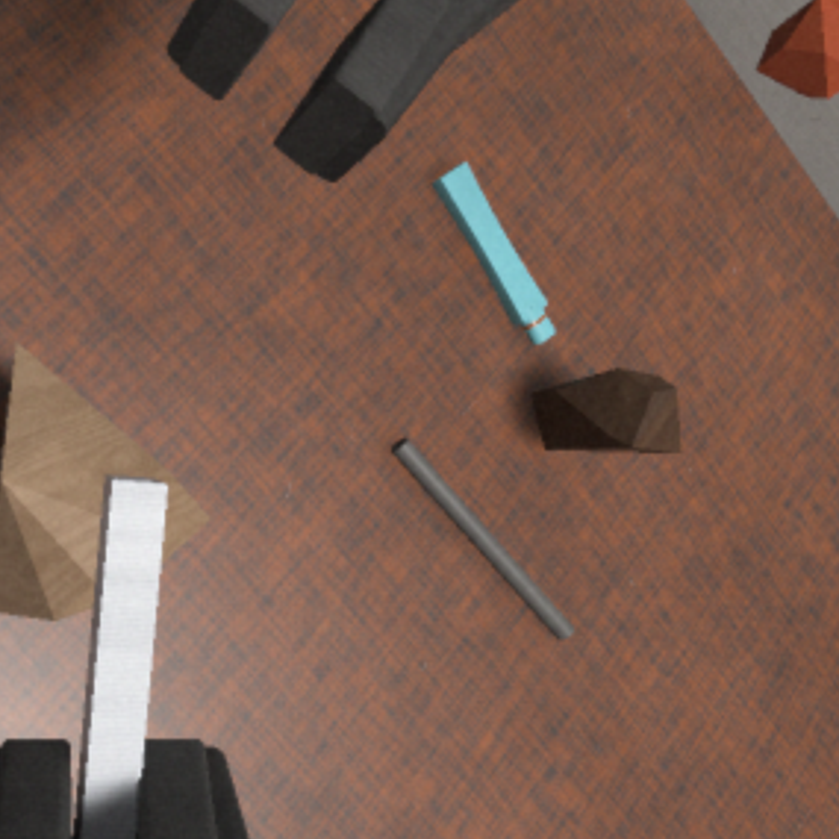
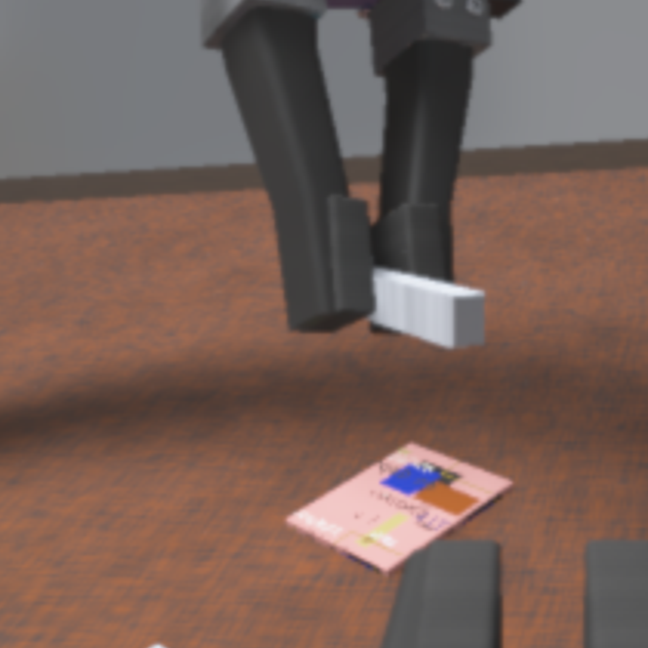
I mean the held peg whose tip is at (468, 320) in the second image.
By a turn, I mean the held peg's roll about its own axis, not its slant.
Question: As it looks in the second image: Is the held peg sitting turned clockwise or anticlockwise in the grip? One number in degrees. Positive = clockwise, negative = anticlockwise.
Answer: -6
